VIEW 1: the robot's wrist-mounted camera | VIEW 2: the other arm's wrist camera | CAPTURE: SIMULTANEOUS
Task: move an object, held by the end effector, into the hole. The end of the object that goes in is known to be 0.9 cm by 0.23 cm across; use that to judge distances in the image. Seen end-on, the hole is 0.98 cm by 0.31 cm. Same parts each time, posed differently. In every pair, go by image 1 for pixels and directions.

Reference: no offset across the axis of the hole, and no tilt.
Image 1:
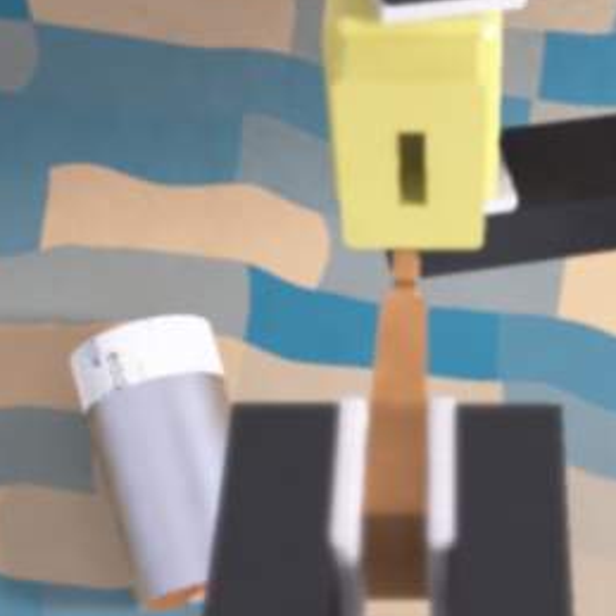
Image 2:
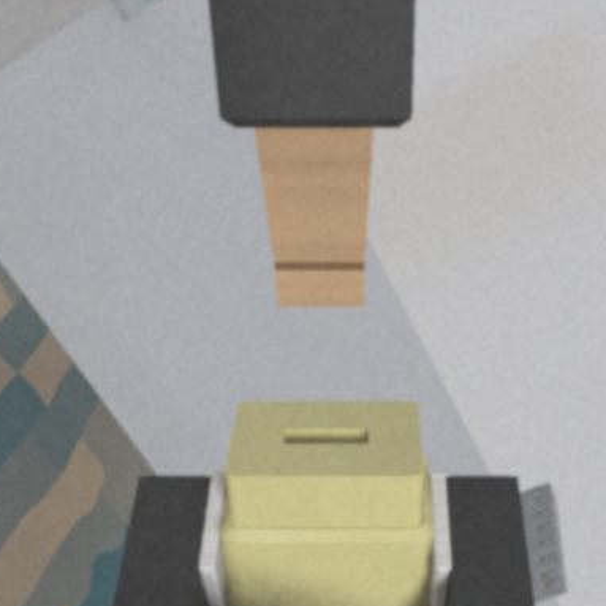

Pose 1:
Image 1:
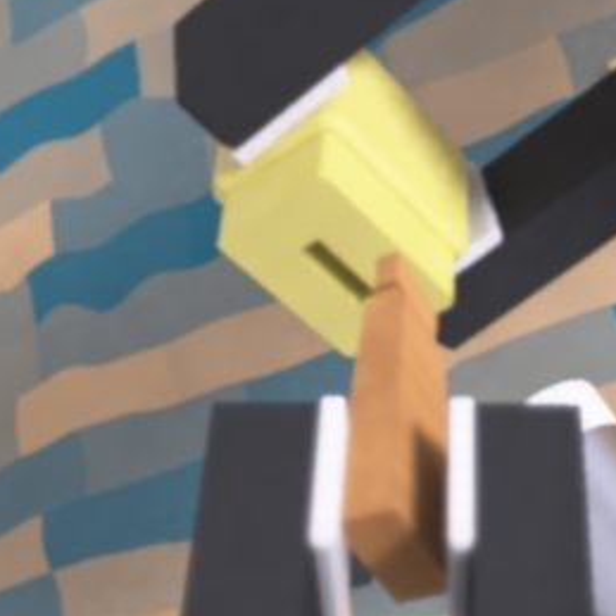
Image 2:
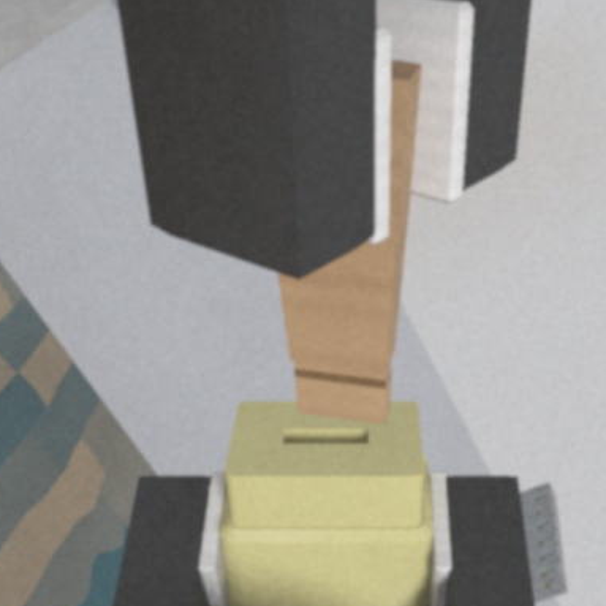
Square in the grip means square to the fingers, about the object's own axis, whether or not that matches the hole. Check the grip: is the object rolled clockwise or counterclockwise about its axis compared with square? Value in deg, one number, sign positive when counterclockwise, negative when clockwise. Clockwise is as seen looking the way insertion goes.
22.7
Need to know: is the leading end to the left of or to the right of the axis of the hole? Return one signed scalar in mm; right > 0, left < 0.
7.0
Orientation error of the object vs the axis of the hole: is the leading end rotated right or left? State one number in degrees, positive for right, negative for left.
0.0

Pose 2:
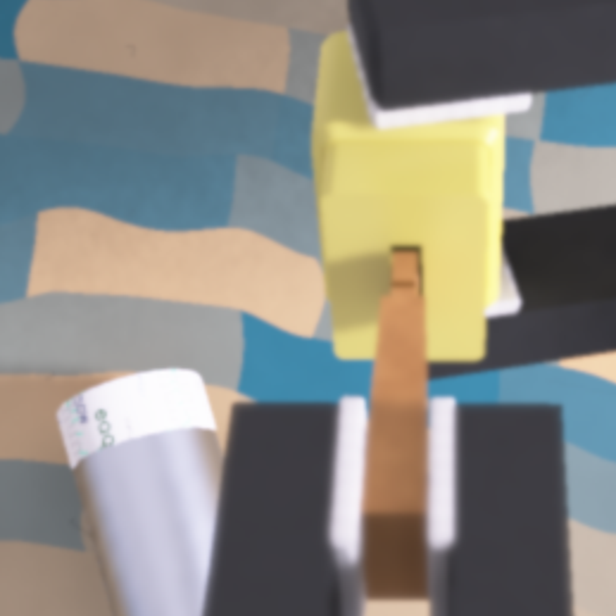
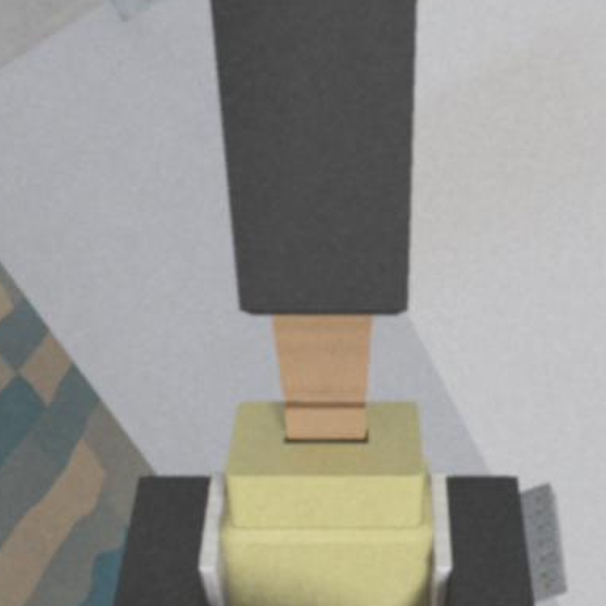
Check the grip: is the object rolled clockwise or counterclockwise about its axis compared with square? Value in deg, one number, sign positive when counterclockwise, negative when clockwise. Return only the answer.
0.0
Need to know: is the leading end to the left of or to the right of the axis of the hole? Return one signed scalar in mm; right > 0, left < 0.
-0.1
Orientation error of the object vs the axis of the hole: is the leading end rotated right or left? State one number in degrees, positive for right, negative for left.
-0.1

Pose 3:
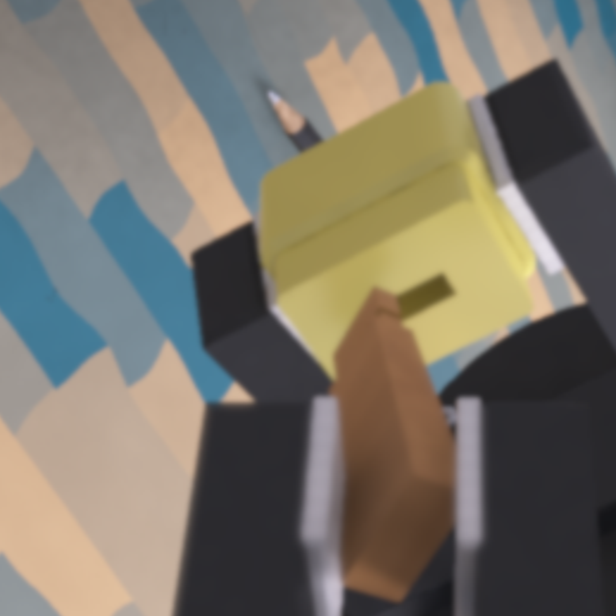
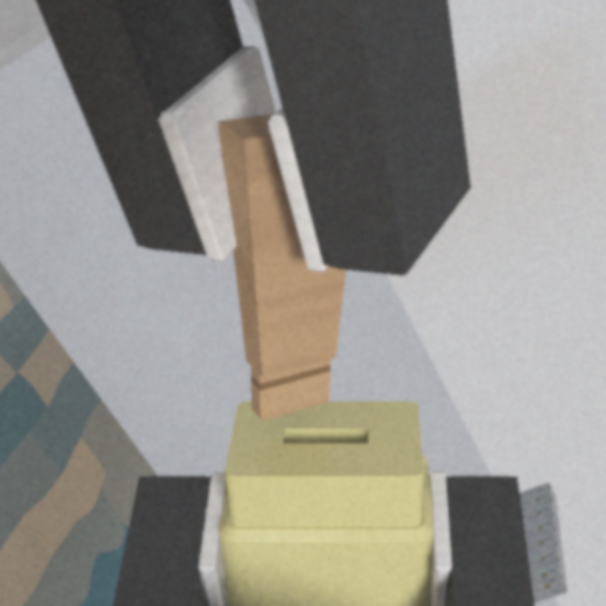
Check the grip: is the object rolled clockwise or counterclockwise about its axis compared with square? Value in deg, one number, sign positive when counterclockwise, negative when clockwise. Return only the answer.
-29.8
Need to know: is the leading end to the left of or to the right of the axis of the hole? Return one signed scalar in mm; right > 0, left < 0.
-4.5
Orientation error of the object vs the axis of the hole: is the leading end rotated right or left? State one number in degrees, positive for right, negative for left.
-2.9

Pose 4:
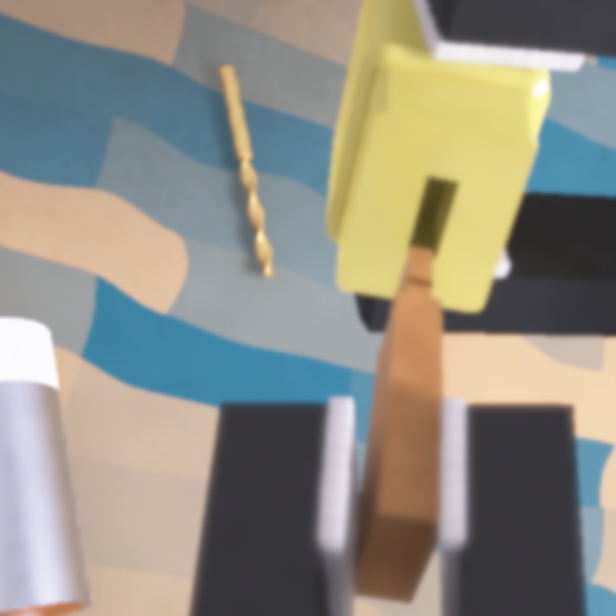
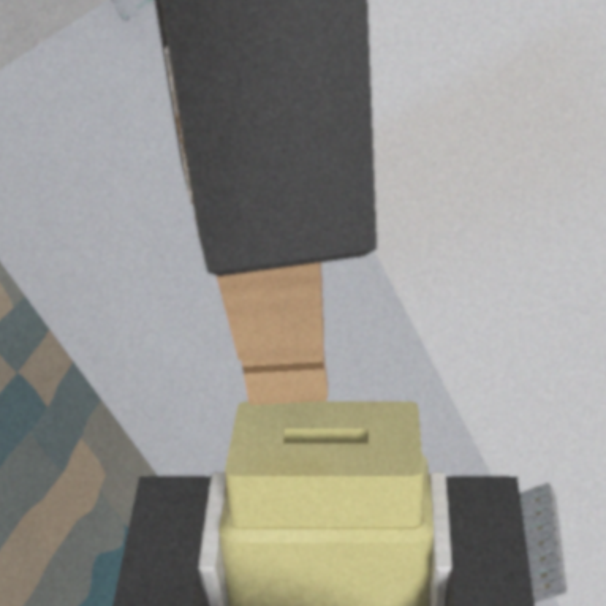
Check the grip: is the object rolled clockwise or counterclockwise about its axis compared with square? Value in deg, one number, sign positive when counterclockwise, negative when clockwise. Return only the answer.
-13.9
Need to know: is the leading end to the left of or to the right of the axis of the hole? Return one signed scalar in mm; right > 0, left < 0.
-1.9
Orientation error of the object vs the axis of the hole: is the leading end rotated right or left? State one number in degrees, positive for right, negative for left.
1.4

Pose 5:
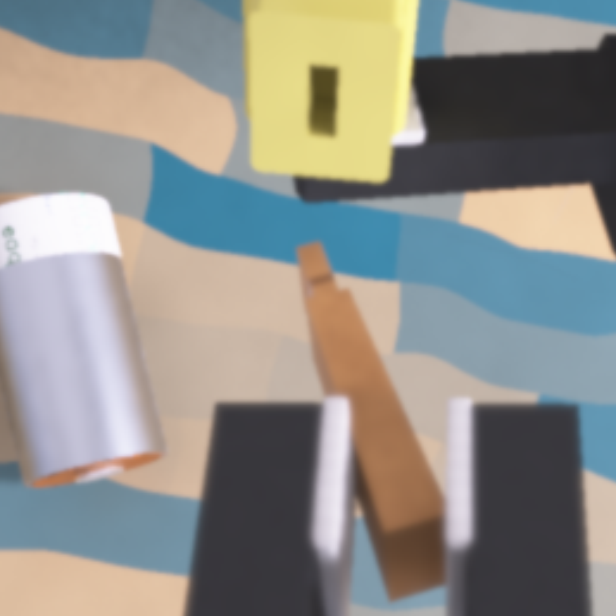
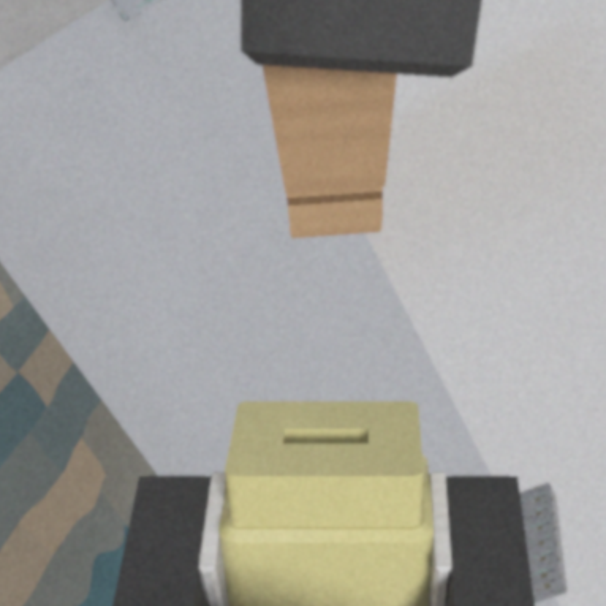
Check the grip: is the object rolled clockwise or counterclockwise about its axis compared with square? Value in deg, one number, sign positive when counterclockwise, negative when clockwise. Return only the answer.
-0.3
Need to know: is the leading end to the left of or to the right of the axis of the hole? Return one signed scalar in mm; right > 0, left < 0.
0.5
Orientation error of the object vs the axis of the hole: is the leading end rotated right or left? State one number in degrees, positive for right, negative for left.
-20.2
